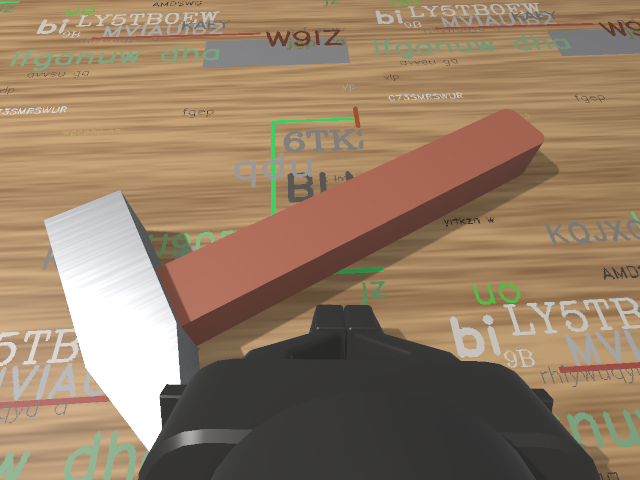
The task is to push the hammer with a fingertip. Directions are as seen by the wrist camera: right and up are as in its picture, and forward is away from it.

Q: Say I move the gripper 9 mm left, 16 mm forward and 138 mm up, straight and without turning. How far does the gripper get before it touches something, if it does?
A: About 31 mm

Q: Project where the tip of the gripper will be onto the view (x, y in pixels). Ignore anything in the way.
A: (319, 10)

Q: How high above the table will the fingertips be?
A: 73 mm

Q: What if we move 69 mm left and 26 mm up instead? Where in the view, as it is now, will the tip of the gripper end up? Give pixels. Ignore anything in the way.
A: (171, 263)

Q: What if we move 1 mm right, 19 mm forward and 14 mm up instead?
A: (343, 289)

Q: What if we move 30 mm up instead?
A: (343, 254)

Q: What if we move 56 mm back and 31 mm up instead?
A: (354, 258)
